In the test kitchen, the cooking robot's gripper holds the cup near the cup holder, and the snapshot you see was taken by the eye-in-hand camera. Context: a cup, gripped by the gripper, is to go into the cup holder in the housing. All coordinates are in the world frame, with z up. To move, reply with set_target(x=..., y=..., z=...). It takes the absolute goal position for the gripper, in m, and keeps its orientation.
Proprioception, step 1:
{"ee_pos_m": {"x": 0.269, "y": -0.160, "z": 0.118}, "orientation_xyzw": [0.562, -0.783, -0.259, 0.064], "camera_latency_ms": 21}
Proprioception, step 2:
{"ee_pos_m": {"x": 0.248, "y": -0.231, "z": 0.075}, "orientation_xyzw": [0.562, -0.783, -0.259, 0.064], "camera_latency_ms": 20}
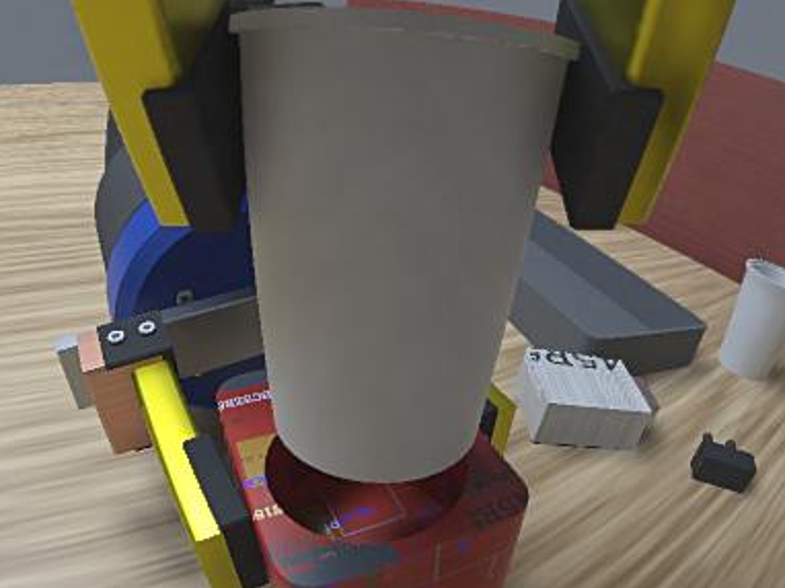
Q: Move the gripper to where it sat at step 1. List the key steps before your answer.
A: Now at {"x": 0.248, "y": -0.231, "z": 0.075}
Move by {"x": 0.021, "y": 0.071, "z": 0.043}
x: 0.248 + 0.021 = 0.269
y: -0.231 + 0.071 = -0.160
z: 0.075 + 0.043 = 0.118
Final answer: set_target(x=0.269, y=-0.160, z=0.118)

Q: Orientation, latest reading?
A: [0.562, -0.783, -0.259, 0.064]
